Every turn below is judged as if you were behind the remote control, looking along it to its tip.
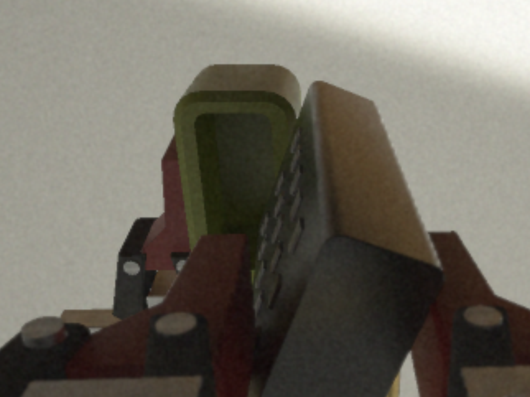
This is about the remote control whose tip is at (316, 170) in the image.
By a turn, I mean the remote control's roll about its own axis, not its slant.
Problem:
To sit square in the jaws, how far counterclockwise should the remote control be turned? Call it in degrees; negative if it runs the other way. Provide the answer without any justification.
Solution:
22
